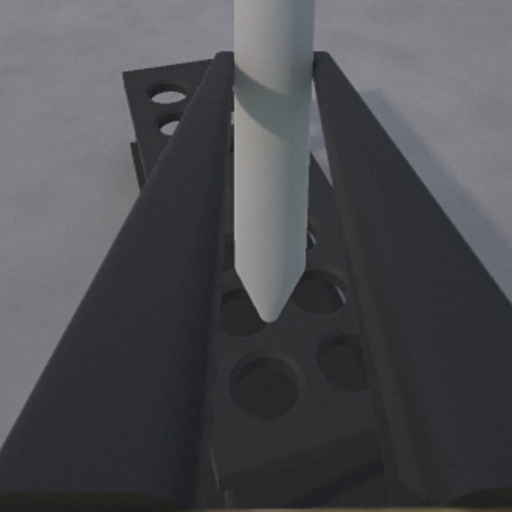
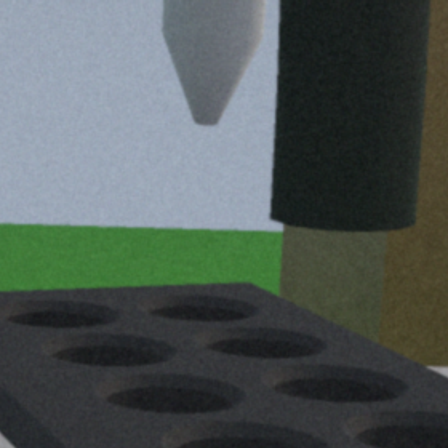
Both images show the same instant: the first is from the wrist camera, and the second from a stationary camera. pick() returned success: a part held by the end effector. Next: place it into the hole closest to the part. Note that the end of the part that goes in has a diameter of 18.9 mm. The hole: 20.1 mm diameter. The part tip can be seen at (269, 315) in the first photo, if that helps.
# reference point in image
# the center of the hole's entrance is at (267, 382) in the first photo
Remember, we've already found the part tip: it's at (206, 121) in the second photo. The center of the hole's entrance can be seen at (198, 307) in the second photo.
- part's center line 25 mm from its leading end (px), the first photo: (270, 237)
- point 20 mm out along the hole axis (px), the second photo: (203, 205)
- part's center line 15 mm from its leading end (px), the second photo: (211, 44)
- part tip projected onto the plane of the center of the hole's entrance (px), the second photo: (196, 303)
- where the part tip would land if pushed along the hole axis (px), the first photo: (267, 394)

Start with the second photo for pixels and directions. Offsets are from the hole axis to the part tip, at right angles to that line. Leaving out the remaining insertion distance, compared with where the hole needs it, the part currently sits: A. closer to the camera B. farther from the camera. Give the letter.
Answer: B

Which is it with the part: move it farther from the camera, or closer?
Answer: Move it closer to the camera, 3.6 mm.

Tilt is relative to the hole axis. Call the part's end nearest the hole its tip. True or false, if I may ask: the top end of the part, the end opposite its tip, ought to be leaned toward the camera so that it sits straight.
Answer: False

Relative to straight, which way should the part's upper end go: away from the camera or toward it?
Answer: Its upper end should go away from the camera.
